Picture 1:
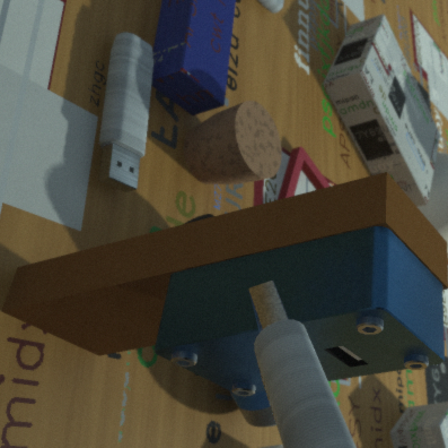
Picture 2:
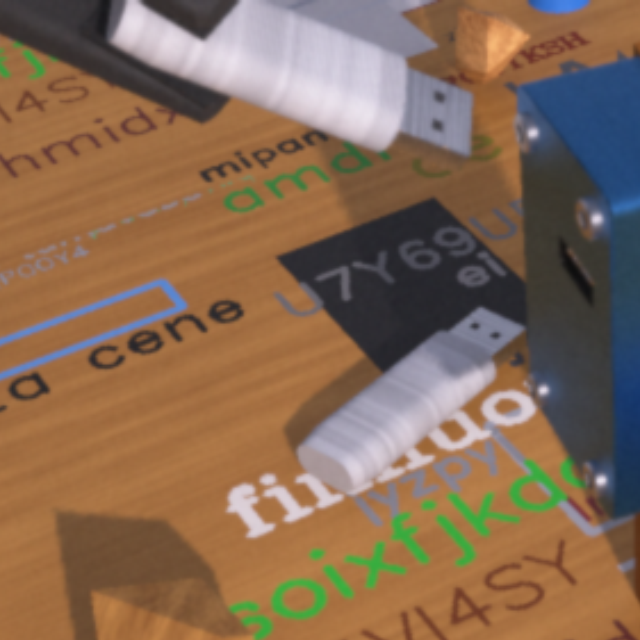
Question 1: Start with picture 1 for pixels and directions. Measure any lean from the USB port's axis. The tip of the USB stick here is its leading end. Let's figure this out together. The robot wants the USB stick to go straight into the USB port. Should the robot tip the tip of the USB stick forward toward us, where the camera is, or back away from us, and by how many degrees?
Forward toward us, 27 degrees.
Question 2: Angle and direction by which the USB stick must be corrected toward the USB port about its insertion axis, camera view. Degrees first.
25° counterclockwise
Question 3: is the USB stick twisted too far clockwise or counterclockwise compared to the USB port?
clockwise
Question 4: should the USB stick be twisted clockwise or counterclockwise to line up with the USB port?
counterclockwise
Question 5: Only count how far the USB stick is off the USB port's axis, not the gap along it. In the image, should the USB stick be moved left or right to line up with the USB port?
Right
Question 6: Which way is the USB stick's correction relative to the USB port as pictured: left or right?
Right
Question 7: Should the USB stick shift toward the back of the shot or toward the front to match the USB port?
Toward the back
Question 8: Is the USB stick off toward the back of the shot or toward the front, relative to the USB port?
Toward the front
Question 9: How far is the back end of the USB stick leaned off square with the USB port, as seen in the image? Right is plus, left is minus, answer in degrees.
20°
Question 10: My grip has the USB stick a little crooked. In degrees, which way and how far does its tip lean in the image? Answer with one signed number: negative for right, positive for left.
20°
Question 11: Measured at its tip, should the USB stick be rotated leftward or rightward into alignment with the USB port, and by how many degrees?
Rightward, 20°
